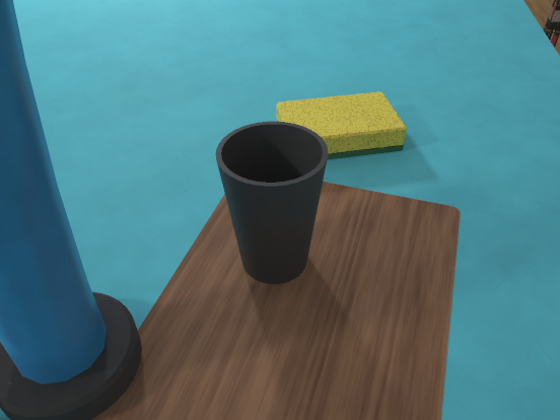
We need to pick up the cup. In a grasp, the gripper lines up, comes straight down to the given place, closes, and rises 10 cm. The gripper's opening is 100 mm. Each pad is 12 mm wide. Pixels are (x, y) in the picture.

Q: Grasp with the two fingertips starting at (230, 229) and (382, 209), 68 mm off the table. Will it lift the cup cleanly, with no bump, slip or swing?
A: No.
